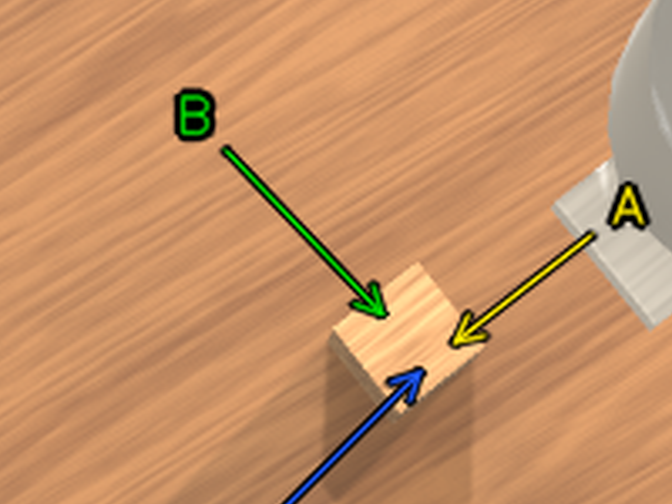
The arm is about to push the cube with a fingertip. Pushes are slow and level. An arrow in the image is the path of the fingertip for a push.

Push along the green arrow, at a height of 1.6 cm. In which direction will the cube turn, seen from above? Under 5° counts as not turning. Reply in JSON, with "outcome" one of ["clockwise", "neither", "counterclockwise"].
{"outcome": "neither"}
